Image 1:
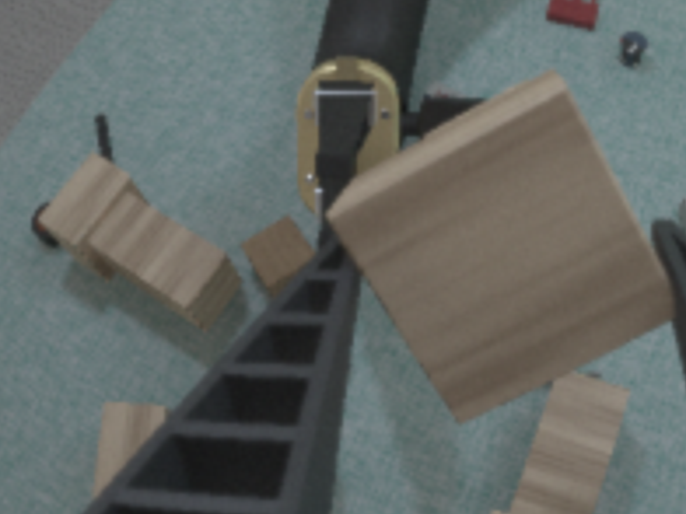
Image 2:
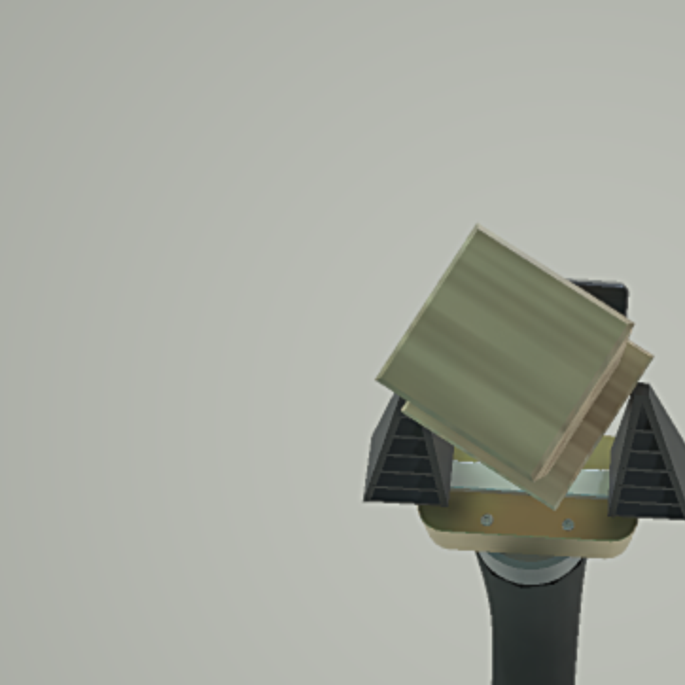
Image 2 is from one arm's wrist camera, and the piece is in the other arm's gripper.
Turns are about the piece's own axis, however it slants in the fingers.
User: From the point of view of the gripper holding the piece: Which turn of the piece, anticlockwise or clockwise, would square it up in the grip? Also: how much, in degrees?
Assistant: clockwise, 29.3 degrees
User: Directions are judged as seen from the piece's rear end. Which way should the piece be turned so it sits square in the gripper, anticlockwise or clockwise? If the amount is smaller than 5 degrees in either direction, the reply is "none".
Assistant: clockwise
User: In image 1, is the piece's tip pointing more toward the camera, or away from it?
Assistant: away
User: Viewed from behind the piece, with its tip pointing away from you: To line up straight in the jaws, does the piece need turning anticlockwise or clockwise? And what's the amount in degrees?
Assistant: clockwise, 29.3 degrees
